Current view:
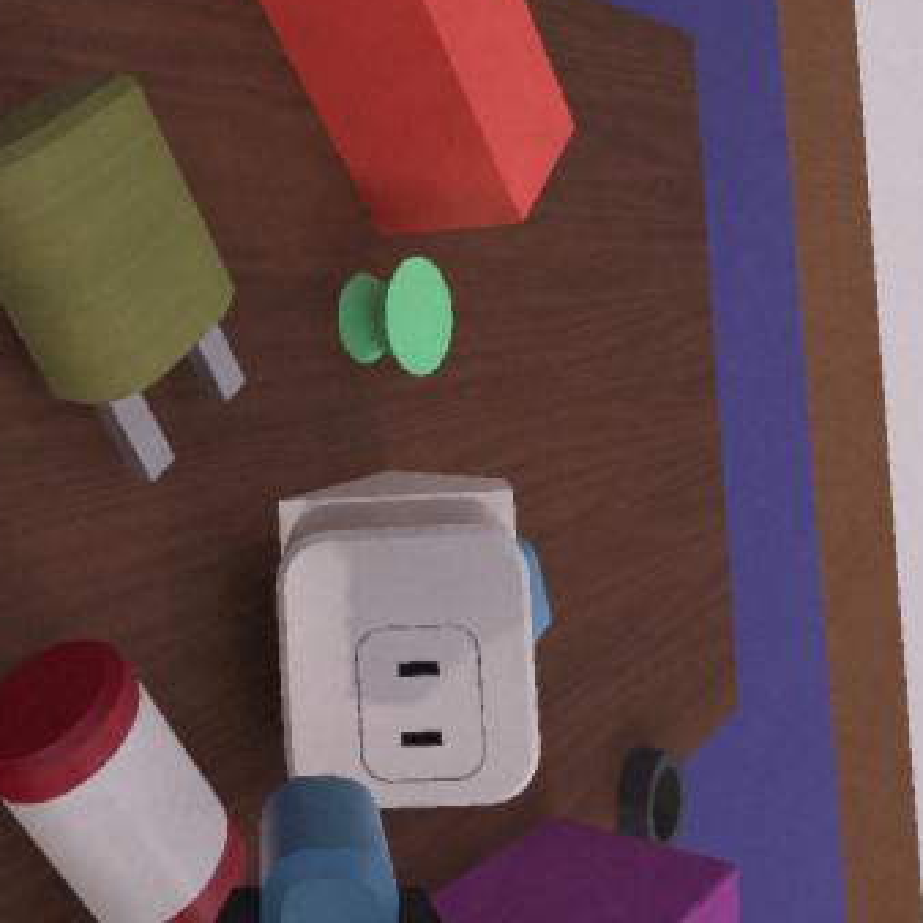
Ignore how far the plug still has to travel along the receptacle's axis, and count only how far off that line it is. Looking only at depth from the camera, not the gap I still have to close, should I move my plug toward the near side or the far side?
Toward the near side.

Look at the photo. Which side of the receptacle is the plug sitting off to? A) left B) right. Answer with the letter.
A

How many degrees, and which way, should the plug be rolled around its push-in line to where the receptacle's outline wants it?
3.1° counterclockwise.

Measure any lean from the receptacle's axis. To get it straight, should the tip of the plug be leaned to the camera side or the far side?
Lean it 1.9° to the camera side.

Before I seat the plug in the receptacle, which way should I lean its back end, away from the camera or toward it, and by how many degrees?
Away from the camera, by 1.9 degrees.

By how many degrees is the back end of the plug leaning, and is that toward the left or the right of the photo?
5.4°, toward the right.

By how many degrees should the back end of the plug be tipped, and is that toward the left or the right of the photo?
5.4°, toward the left.
